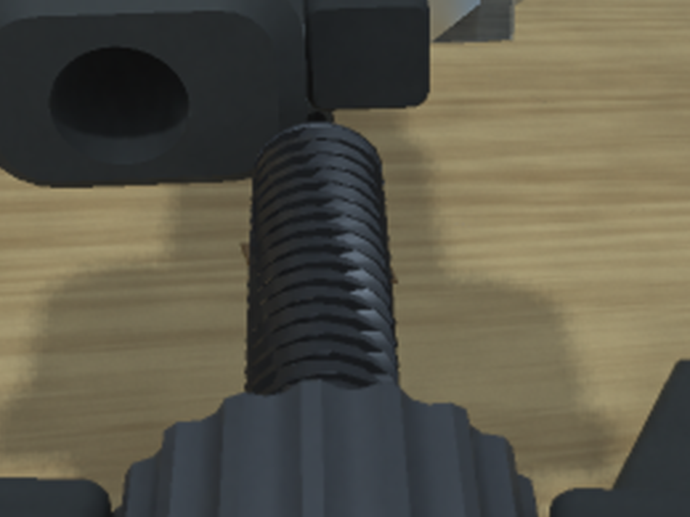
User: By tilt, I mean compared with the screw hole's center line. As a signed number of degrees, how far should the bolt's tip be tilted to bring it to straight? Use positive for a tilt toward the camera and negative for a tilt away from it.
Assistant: -5°

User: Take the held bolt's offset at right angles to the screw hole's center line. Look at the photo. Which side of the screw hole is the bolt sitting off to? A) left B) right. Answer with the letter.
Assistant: B

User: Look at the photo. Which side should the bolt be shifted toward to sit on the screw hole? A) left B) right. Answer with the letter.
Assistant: A

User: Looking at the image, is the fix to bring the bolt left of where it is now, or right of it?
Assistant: The fix is to bring it left.

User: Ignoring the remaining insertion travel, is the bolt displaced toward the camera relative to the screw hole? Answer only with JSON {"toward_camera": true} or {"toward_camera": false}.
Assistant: {"toward_camera": false}

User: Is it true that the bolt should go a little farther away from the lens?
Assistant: No
